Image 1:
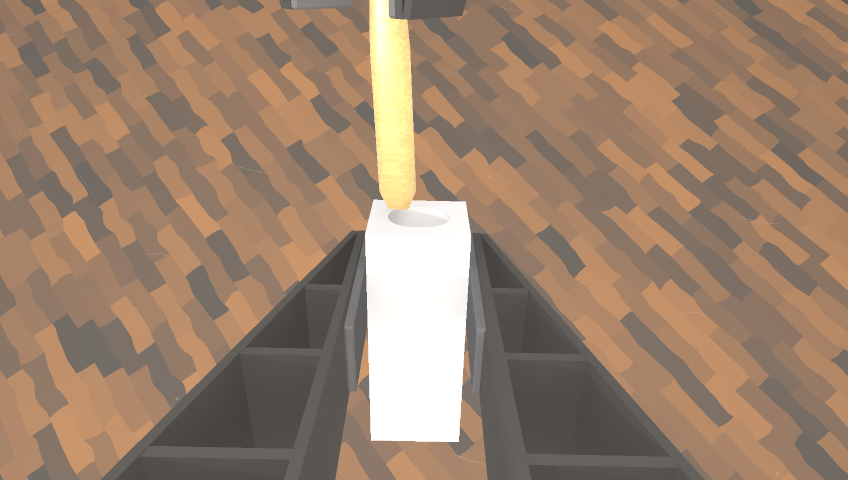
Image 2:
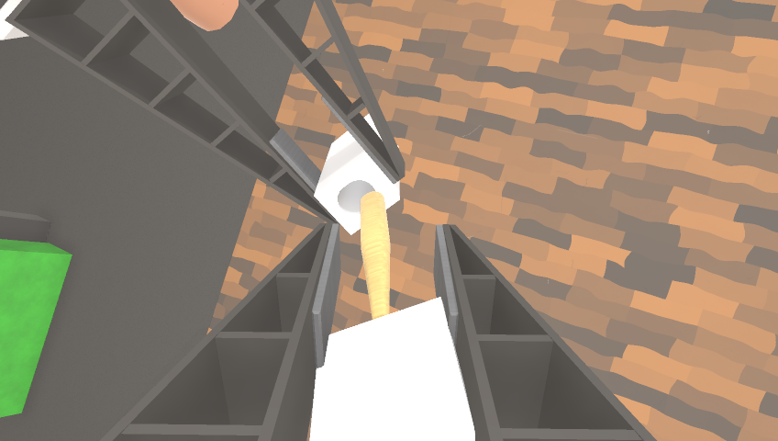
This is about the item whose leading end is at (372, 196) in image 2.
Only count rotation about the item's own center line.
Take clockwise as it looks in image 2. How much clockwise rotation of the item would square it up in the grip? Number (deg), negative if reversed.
20.7
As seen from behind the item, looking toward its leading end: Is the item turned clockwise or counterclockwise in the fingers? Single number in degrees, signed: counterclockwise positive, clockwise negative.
20.7
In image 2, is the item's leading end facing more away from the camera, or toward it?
Away
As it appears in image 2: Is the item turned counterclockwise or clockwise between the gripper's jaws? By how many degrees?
20.7 deg counterclockwise
